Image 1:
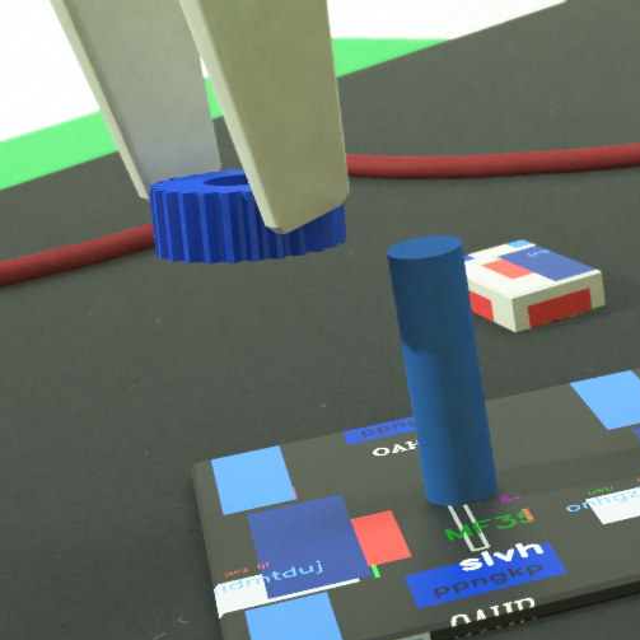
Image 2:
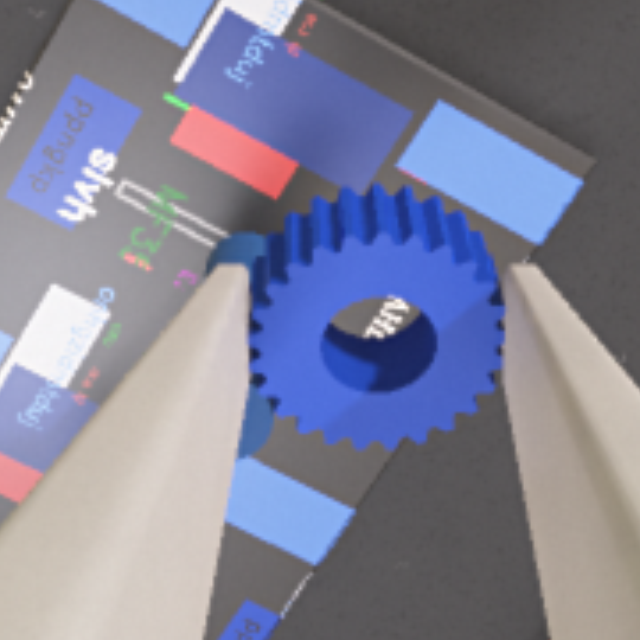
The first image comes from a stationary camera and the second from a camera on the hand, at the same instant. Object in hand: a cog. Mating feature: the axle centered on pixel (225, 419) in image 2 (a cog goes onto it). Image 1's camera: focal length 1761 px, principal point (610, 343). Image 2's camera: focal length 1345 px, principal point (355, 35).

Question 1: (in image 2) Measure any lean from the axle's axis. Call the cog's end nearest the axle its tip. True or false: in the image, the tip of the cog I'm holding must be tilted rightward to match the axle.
True

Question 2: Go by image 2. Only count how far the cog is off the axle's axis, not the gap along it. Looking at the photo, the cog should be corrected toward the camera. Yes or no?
No

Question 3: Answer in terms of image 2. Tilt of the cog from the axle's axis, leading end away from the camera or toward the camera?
toward

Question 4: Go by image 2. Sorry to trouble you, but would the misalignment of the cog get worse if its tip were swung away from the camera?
No
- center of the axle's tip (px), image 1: (424, 247)
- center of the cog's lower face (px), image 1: (252, 246)
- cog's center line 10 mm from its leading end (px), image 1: (246, 186)
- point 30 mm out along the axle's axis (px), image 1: (396, 70)
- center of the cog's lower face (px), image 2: (372, 291)
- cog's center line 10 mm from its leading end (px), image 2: (378, 339)
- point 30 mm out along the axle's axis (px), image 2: (205, 569)
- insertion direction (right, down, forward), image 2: [-0.02, -0.28, 0.96]
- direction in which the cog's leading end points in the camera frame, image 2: [-0.06, -0.40, 0.91]
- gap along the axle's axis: 4.0 mm
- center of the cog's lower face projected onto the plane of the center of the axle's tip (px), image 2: (371, 276)
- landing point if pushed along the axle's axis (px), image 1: (256, 269)

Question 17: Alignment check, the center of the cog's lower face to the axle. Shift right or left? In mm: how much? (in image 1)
right, 28.0 mm
